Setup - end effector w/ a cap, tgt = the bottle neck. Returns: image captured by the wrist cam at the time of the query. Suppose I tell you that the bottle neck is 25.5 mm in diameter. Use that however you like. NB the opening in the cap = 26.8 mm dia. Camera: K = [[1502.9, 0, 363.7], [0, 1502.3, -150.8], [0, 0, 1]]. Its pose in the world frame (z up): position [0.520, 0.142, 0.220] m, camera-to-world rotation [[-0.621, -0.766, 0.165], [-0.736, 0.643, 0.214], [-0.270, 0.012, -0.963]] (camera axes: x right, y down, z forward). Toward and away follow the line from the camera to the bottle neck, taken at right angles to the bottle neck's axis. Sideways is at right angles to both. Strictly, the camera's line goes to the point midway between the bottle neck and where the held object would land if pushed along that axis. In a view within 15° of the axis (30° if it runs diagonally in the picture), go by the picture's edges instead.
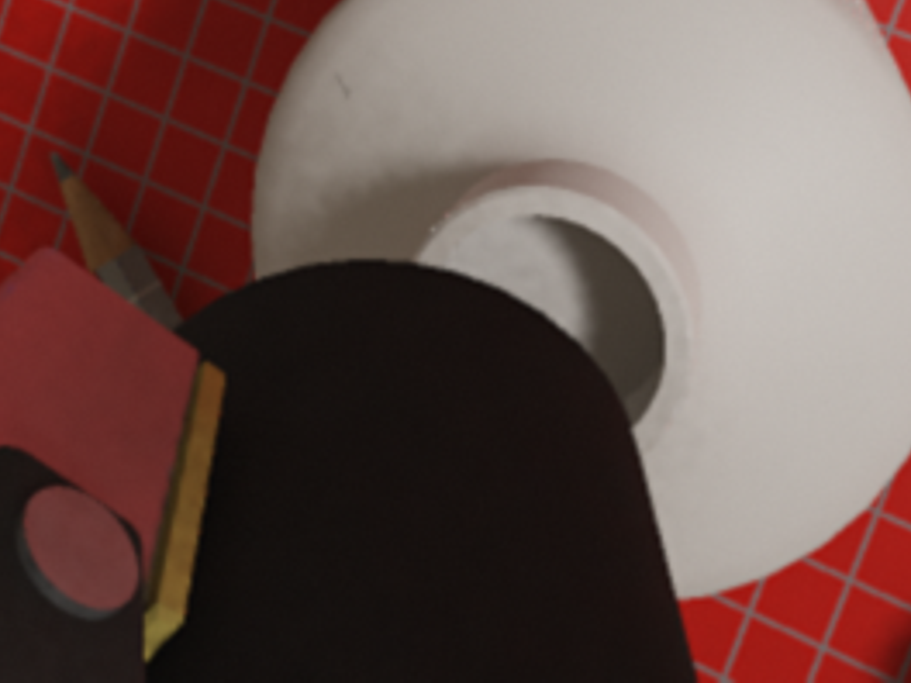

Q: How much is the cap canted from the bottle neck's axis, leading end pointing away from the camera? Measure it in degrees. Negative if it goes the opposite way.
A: -6
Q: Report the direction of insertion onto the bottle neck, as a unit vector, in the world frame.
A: [0.00, 0.00, -1.00]
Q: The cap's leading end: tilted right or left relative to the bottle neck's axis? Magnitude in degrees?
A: Left, 19 degrees
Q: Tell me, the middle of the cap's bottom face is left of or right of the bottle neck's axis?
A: Left
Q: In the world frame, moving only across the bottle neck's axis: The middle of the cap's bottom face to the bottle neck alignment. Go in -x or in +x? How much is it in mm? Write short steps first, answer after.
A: Move right ≈ 4.8 mm, along [-0.93, -0.38, 0.00]
Move away from the camera ≈ 3.2 mm, along [-0.38, 0.93, 0.00]
x: 4.8 × -0.93 + 3.2 × -0.38 = -5.7 mm
Answer: -x, 5.7 mm
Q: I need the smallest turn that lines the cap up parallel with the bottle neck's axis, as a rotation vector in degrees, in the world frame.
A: [-2, 20, 0]
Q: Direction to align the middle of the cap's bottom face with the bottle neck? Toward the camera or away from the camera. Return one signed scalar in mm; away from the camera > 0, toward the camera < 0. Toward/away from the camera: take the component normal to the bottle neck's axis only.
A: +3.2
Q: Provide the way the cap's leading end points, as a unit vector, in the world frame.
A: [0.34, 0.03, -0.94]
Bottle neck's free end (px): [541, 337]
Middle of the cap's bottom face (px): [370, 500]
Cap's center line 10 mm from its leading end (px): [368, 633]
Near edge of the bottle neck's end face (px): [608, 214]
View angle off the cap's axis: 38 degrees
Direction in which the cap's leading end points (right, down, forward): [0.01, -0.25, 0.97]
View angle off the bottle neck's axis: 21 degrees
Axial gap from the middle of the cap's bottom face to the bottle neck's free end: 44.8 mm
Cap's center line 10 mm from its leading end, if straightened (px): [318, 585]
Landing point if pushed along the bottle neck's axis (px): [509, 275]
